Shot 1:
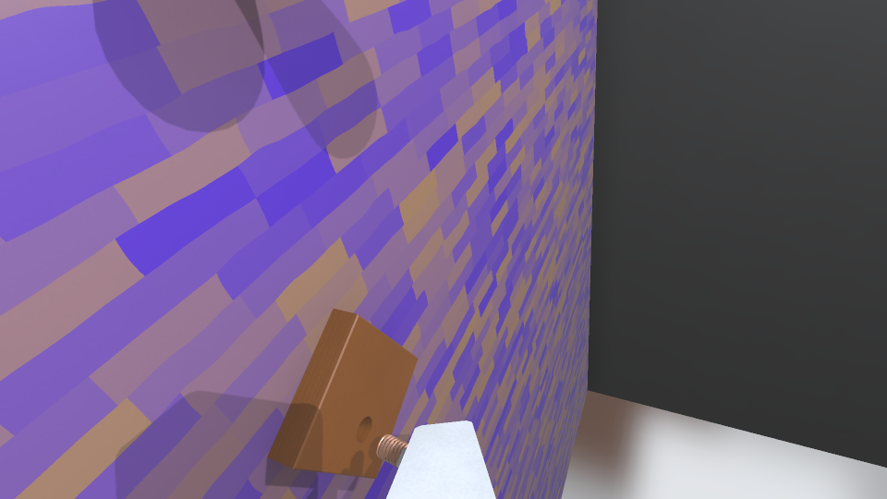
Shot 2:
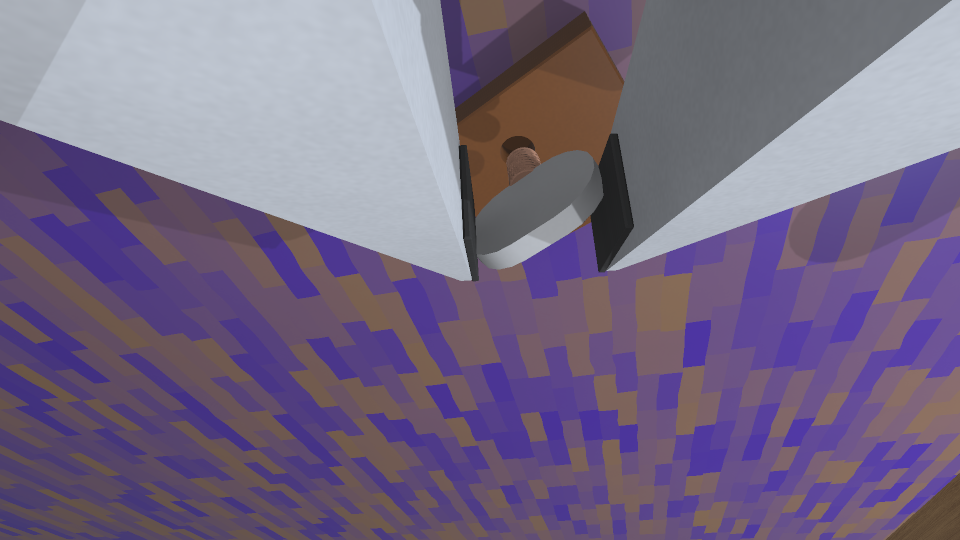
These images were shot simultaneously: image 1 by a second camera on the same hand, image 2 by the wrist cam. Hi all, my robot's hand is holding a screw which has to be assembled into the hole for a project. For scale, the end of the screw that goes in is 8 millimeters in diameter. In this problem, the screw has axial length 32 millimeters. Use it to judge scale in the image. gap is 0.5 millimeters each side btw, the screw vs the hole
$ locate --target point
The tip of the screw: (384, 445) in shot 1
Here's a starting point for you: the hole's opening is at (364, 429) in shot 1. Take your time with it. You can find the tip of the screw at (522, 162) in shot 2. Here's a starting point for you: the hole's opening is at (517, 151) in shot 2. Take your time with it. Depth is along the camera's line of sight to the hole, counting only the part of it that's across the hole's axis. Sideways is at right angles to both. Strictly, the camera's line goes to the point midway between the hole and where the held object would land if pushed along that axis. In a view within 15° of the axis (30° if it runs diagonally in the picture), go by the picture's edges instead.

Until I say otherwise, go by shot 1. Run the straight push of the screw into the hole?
Not yet. Tilt the screw's rear end 4° up in the image and 5° away from the camera, pivoting on its leading end. Shift the screw 2.5 mm up in the image and 2.5 mm away from the camera. Then slide it straight in.
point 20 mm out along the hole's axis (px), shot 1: (413, 448)
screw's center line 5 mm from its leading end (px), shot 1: (395, 451)
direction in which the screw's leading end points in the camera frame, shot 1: [-0.83, -0.14, 0.54]
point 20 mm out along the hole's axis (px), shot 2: (521, 198)
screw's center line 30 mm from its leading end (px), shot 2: (538, 233)
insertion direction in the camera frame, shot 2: [0.01, -0.70, 0.72]
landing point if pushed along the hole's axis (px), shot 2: (520, 139)
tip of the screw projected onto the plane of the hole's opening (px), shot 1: (358, 435)
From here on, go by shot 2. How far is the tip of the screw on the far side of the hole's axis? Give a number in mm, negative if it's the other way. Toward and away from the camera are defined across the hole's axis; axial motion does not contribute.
-3.3
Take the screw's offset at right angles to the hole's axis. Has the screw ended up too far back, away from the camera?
No
